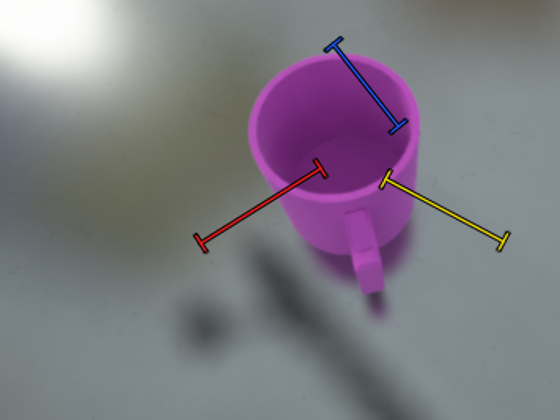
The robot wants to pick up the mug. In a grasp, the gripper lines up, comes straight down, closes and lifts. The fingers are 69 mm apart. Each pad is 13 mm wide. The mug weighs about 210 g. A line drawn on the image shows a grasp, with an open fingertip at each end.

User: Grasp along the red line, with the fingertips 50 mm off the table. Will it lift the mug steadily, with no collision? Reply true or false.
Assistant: true
